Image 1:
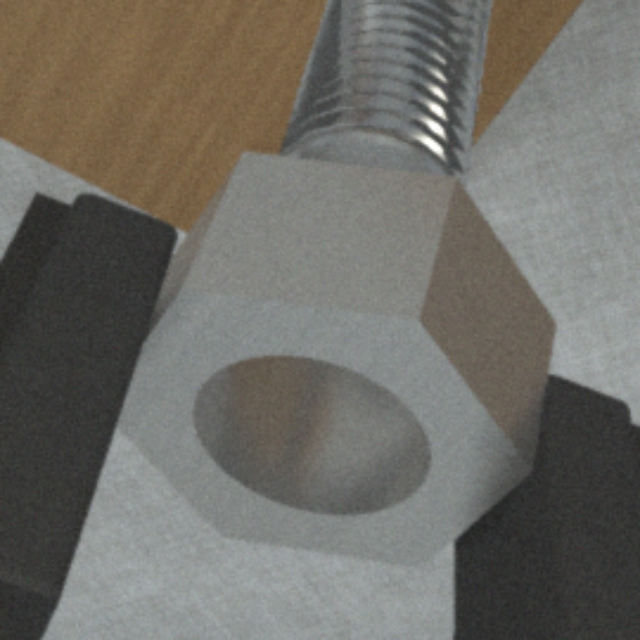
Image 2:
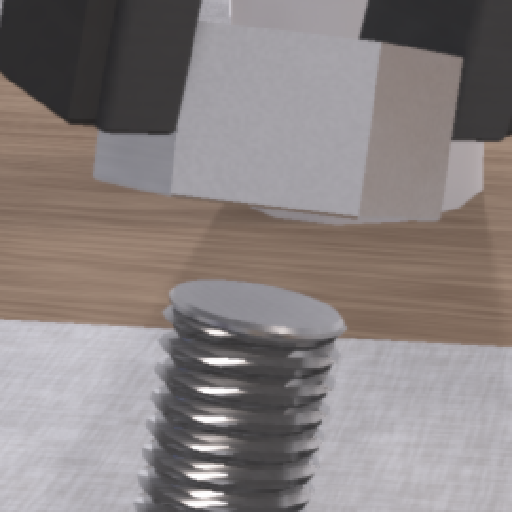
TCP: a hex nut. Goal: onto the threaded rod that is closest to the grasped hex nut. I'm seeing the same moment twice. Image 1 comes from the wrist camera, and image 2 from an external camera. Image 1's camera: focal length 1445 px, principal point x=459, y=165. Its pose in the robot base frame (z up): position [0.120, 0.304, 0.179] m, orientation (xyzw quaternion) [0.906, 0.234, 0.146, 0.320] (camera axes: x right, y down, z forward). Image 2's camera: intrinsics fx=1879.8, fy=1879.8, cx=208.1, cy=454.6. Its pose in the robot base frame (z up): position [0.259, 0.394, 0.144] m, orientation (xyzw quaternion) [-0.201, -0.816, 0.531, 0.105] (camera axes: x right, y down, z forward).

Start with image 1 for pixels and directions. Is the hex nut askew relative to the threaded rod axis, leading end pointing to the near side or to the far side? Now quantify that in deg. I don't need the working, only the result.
Near side, 7.3°
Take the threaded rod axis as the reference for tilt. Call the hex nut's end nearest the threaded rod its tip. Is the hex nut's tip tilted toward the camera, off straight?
Yes.
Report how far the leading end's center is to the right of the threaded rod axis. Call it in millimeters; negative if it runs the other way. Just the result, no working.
+1
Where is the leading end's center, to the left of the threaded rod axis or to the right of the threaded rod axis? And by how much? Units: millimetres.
Right, 1 mm
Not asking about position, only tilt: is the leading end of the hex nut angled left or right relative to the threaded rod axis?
Right
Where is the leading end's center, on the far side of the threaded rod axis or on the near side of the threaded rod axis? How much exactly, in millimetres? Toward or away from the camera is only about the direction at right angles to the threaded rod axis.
0 mm
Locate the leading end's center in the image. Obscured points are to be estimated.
x=356, y=294
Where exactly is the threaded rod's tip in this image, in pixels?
x=362, y=216
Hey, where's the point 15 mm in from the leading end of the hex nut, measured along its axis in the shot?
x=317, y=420
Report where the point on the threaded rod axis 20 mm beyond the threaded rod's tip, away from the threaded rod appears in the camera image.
x=331, y=352
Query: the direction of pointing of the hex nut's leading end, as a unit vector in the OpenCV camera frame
[0.17, -0.64, 0.75]
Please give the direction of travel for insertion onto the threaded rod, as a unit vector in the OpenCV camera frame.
[0.08, -0.56, 0.83]
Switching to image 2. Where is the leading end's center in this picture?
x=265, y=200
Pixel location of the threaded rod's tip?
x=257, y=303
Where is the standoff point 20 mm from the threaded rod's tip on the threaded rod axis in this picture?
x=289, y=119
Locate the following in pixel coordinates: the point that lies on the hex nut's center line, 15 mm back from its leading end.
x=283, y=56
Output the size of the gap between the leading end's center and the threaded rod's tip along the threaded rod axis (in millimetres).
11 mm
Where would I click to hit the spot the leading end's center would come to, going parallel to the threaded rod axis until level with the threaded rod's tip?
x=248, y=302
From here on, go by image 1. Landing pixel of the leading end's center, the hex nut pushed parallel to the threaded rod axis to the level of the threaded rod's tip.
x=372, y=222
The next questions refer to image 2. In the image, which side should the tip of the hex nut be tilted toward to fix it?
Left
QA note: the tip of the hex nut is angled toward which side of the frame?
Right
